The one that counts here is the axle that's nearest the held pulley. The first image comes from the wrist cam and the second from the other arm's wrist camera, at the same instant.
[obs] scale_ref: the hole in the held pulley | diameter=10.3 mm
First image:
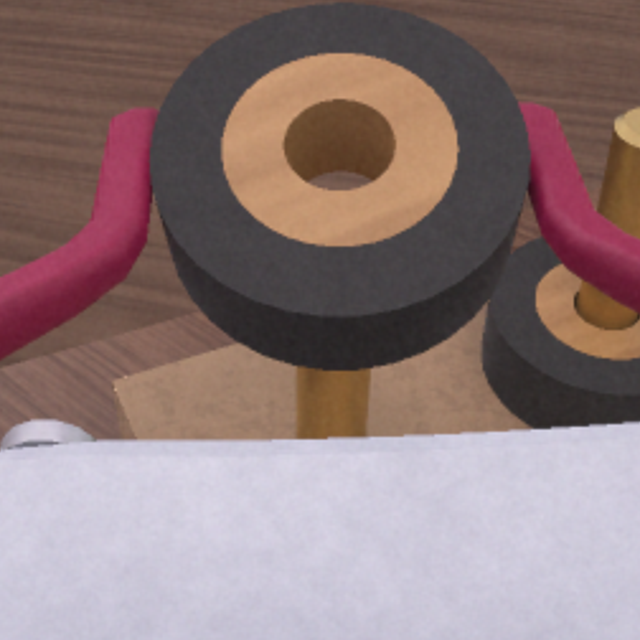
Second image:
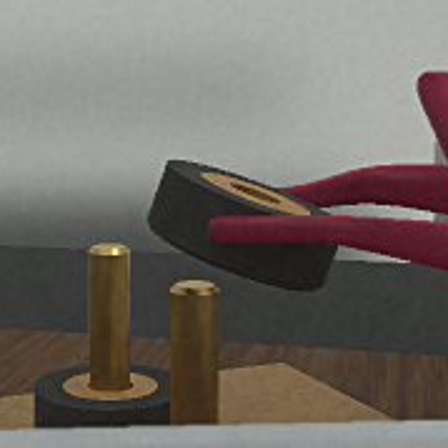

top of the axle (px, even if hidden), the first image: (338, 214)
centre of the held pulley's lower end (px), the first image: (340, 213)
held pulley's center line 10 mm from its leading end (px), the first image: (339, 157)
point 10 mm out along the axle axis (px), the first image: (341, 139)
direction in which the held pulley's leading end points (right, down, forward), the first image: [0.05, 0.57, 0.82]
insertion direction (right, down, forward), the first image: [0.00, 0.82, 0.58]
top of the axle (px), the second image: (194, 284)
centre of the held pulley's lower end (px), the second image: (233, 253)
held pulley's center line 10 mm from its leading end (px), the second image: (251, 204)
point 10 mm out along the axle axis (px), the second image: (194, 231)
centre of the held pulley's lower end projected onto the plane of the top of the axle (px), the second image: (233, 284)
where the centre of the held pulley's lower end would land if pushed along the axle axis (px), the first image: (339, 257)
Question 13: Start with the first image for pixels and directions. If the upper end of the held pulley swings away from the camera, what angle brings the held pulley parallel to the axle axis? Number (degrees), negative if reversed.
19.9
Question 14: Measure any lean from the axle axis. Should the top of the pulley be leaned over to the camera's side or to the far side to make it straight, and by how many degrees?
To the far side, 19.9 degrees.
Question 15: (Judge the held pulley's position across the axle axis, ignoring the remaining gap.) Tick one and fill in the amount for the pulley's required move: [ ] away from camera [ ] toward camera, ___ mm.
Away from camera, 7.3 mm
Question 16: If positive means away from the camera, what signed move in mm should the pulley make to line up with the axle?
+7.3 mm
